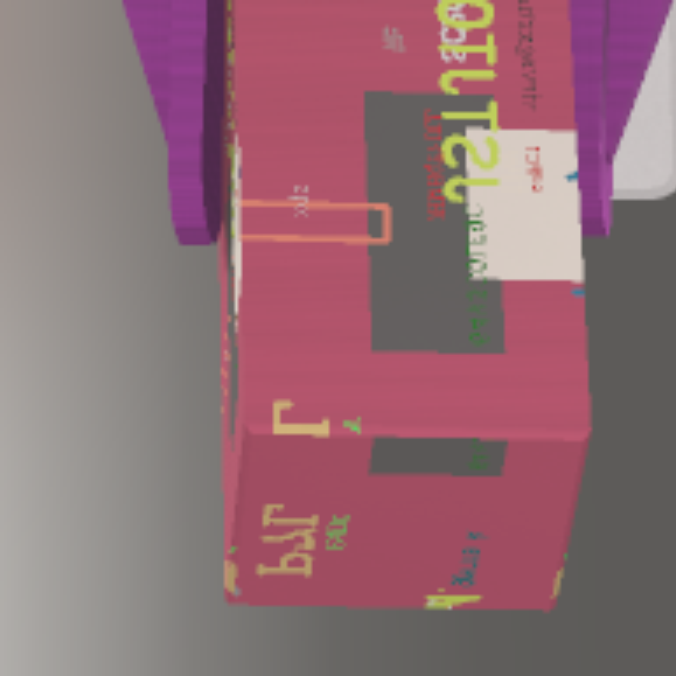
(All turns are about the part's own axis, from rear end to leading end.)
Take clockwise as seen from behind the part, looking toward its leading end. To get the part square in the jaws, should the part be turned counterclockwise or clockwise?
Clockwise
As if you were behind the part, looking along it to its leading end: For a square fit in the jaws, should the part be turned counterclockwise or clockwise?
Clockwise
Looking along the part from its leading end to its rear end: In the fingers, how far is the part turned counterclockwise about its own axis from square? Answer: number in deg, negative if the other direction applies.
-11
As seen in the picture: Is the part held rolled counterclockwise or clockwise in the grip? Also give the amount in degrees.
Clockwise, 11 degrees
